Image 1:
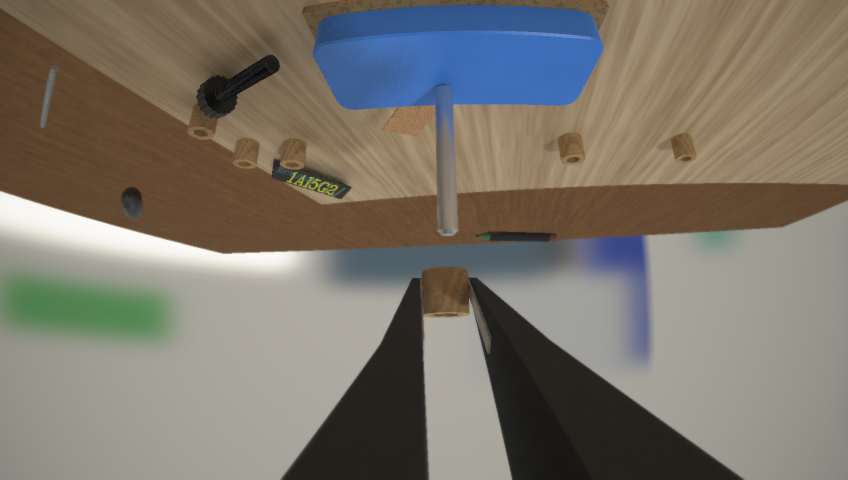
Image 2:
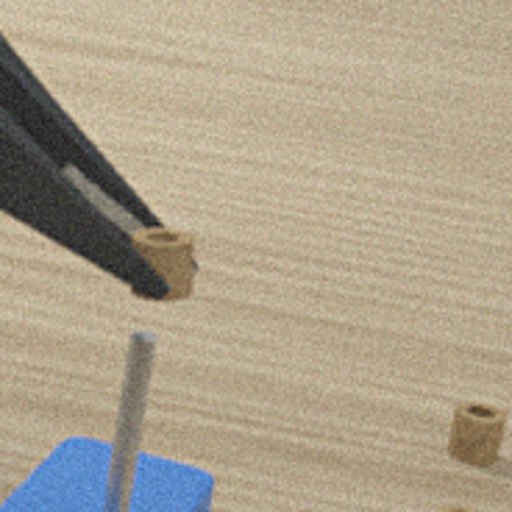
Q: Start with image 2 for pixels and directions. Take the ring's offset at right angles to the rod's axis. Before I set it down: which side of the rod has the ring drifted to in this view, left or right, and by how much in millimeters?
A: Right, 2.6 millimeters
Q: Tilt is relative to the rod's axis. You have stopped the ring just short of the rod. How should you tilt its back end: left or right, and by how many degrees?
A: Right, 7°
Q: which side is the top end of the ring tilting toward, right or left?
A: left
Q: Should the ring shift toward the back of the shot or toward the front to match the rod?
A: Toward the back
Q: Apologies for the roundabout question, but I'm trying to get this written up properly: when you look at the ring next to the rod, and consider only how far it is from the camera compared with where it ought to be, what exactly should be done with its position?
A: Move it farther from the camera
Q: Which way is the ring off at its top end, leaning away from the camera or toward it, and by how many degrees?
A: Away from the camera, 3°
